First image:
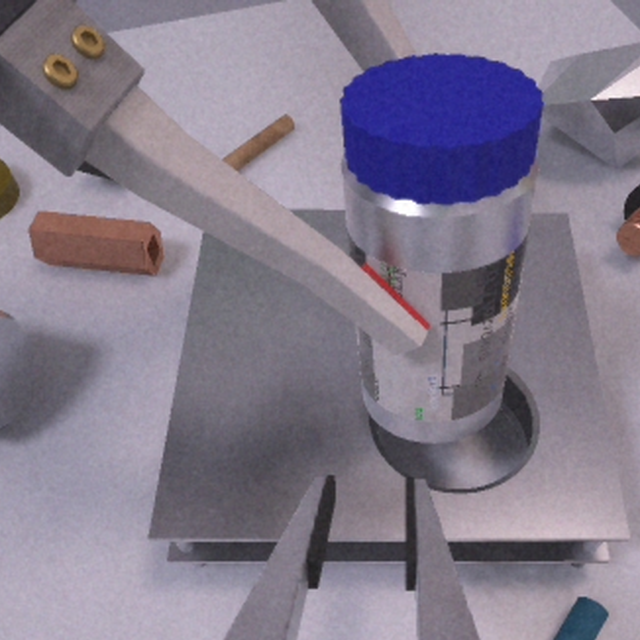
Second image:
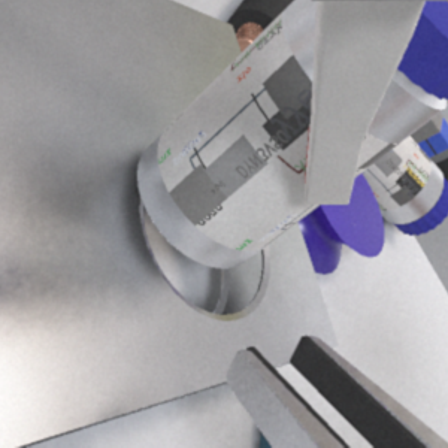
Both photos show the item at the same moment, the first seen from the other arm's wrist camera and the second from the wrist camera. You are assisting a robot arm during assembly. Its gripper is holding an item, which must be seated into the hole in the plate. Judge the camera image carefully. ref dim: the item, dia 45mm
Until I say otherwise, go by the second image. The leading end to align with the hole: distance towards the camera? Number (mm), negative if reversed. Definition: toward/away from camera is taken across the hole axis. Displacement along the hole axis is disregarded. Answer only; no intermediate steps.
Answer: -4.5
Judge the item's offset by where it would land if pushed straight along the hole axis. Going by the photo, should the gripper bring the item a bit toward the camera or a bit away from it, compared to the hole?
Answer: A bit away from the camera, 4.5 mm.
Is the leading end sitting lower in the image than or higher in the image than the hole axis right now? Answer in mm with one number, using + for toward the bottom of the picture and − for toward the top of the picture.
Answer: -8.9
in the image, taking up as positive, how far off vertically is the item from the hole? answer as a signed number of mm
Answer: +8.9 mm
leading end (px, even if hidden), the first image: [432, 393]
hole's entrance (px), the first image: [454, 416]
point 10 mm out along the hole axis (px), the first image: [458, 399]
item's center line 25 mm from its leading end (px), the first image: [433, 334]
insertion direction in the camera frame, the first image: [-0.03, 0.46, 0.89]
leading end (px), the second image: [196, 203]
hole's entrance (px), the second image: [210, 228]
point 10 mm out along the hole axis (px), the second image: [234, 216]
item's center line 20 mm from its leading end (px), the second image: [239, 166]
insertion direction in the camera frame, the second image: [-0.75, 0.49, 0.45]
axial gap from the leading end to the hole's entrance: 3.4 mm
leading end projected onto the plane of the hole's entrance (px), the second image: [189, 207]
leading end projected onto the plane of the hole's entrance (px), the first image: [431, 398]
